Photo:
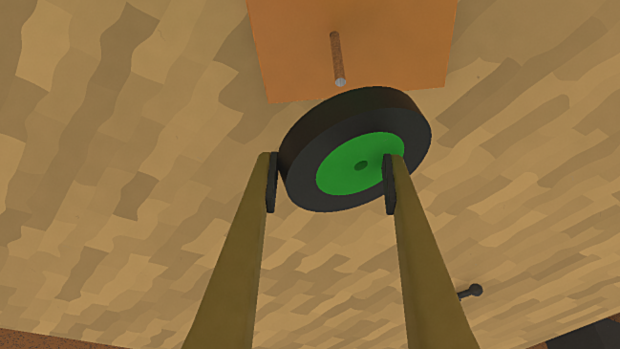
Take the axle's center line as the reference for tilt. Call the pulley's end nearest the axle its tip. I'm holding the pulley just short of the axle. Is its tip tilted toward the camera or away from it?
Toward the camera.

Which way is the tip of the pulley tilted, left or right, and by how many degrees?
Left, 16 degrees

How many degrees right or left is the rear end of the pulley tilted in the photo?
16° right.

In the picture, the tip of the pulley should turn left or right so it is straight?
right

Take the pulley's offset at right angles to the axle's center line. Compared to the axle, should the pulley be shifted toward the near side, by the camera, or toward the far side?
Toward the far side, 1.6 mm.
